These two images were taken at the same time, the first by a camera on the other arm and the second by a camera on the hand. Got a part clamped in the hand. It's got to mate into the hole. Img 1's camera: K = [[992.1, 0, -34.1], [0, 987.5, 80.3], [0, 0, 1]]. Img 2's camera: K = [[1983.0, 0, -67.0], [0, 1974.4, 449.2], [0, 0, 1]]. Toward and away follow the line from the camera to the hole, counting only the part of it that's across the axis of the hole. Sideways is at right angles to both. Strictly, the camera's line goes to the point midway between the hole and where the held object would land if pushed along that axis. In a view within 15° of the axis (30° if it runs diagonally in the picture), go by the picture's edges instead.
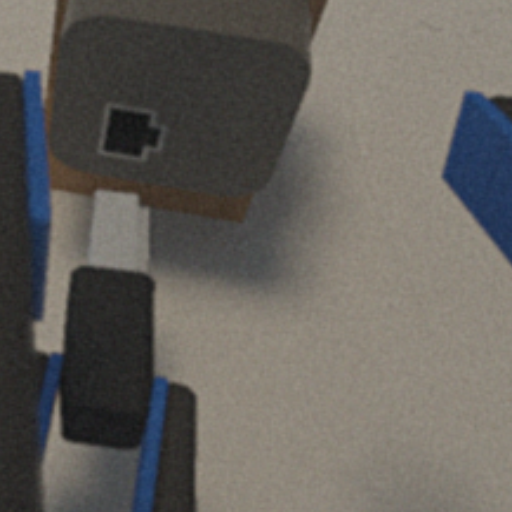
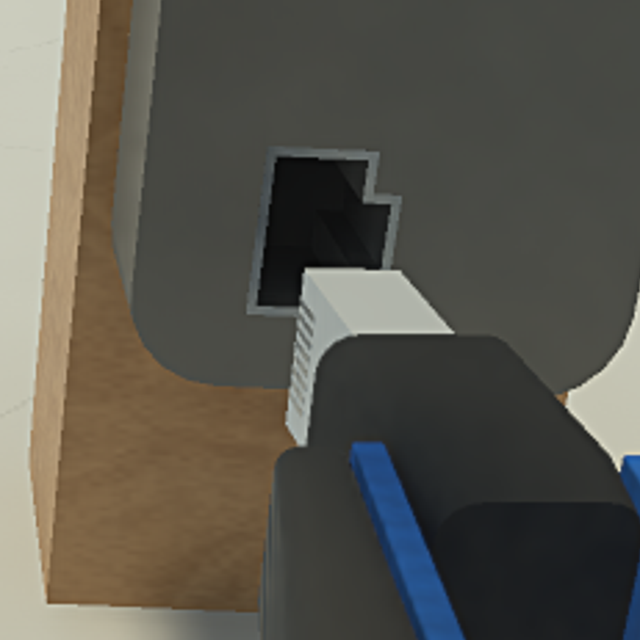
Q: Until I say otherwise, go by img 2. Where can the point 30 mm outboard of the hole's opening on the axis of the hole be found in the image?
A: (399, 388)

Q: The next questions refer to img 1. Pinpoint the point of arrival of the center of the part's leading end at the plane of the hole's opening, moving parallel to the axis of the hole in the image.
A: (122, 144)

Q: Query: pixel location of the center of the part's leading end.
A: (113, 212)

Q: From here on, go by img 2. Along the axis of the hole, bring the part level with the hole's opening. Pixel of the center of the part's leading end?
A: (303, 275)

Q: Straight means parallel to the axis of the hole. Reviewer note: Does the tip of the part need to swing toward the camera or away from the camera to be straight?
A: The tip needs to swing 2.2° away from the camera.

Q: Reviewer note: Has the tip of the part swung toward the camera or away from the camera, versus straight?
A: The tip has swung 2.2° toward the camera.

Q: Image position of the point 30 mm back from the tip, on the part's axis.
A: (482, 545)

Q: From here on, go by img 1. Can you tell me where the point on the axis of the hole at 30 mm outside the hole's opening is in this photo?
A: (106, 280)

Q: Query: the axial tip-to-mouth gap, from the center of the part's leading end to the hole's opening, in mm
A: 15 mm

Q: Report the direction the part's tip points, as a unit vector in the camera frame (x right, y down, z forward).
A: [0.14, -0.72, 0.68]

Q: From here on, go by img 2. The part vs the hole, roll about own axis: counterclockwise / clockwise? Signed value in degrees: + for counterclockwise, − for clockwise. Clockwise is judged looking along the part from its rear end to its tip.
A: 1.1

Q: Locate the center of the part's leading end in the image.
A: (340, 346)

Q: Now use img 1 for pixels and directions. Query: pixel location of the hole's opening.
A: (126, 132)

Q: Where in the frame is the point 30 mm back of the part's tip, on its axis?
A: (105, 381)

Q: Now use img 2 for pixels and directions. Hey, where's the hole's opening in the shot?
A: (311, 234)

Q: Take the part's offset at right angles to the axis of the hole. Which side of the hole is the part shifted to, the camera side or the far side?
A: The far side, 3 mm.

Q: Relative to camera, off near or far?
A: Far
